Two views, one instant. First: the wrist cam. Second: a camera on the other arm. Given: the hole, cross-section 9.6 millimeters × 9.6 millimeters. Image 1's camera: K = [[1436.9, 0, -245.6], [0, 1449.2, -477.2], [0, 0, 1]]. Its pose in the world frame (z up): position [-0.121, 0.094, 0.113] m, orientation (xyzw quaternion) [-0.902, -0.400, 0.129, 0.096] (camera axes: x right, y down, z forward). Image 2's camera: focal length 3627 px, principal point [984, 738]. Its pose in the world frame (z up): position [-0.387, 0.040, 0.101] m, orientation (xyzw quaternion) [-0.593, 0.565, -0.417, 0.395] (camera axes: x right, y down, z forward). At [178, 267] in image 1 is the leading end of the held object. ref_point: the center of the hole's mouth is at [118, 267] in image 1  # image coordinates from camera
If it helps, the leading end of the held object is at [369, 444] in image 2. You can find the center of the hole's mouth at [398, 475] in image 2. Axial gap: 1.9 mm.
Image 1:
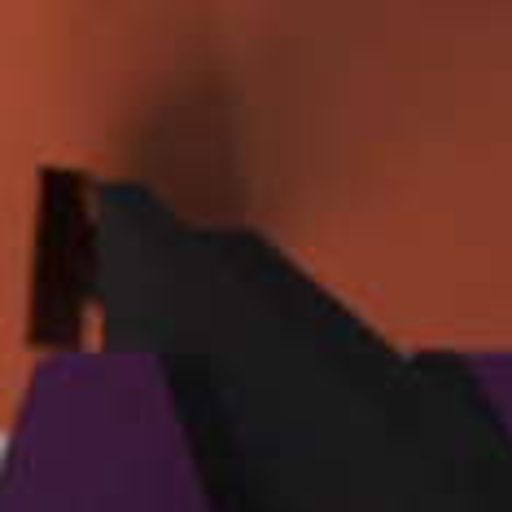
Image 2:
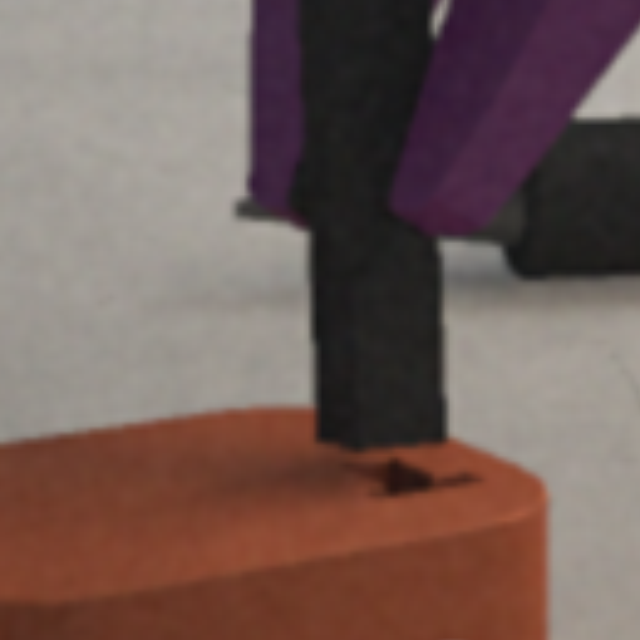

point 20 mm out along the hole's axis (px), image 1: [155, 361]
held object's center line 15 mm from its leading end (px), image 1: [272, 370]
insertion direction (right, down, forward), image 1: [0.16, 0.28, 0.95]
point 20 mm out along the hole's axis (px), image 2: [396, 232]
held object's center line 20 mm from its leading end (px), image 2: [359, 196]
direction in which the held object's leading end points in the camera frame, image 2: [0.01, 0.98, 0.17]
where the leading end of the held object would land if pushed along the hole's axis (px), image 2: [369, 467]
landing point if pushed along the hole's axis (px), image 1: [174, 260]

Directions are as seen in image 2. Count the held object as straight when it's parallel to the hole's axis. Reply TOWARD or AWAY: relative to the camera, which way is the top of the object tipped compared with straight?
AWAY

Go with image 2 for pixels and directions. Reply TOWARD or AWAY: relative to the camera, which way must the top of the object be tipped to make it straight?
TOWARD

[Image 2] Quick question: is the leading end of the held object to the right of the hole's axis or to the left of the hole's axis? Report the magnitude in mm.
2.3 mm left

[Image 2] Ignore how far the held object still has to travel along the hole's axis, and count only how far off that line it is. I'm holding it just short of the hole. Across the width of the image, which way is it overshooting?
To the left.

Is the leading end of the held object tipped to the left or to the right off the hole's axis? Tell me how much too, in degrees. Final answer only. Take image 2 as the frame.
1.6° right

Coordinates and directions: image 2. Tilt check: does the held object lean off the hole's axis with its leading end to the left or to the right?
right

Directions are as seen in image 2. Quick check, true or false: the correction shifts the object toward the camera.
True

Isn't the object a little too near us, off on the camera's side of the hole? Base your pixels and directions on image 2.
No

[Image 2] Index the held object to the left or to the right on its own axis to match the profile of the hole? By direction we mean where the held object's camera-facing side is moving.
left

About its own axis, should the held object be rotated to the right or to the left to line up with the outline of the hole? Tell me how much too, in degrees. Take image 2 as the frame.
7.0° left

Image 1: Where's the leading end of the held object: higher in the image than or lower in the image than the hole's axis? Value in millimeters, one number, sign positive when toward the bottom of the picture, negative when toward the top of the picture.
-0.4

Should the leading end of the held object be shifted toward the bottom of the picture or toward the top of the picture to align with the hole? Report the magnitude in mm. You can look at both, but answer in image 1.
0.4 mm down
